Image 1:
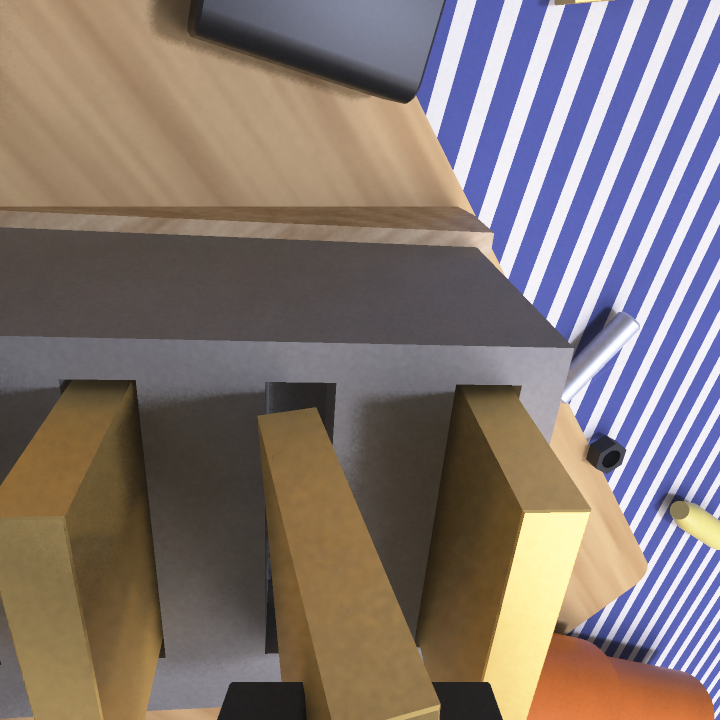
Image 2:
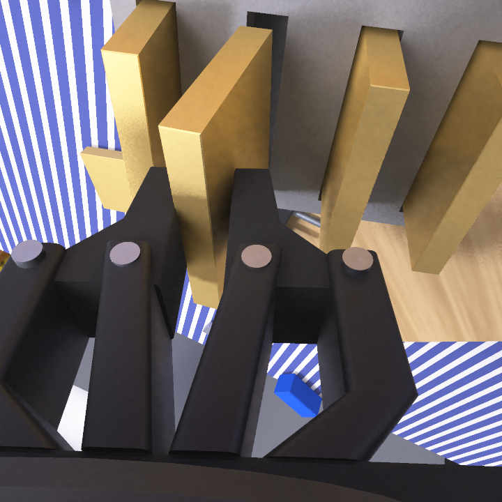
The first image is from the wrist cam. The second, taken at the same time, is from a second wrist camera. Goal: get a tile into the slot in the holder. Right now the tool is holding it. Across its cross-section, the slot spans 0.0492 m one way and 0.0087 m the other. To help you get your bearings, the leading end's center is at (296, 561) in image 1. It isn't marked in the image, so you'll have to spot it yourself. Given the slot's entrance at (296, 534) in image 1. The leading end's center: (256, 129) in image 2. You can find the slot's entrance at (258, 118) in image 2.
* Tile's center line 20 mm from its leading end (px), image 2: (228, 179)
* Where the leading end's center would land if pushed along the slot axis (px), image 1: (296, 535)
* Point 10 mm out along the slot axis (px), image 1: (296, 590)
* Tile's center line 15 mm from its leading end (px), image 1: (320, 657)
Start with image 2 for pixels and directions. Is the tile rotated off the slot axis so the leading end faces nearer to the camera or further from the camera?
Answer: Nearer
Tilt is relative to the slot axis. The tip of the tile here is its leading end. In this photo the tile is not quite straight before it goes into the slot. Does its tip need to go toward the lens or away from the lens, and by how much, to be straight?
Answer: Away from the lens, 2°
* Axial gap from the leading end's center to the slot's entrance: 5.0 mm
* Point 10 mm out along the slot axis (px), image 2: (253, 141)
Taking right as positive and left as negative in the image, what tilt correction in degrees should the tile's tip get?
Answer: -10°
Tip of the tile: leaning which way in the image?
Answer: Right
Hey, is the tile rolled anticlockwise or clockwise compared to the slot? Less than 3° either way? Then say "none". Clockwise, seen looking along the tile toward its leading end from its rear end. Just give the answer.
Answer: Anticlockwise
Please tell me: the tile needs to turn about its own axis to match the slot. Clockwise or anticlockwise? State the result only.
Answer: Clockwise
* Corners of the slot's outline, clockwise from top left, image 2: (247, 11), (288, 16), (266, 193), (237, 189)
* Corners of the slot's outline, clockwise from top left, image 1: (265, 381), (336, 382), (320, 651), (264, 653)
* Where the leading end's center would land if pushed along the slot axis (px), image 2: (258, 117)
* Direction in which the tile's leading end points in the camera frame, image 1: [-0.27, -0.43, 0.86]
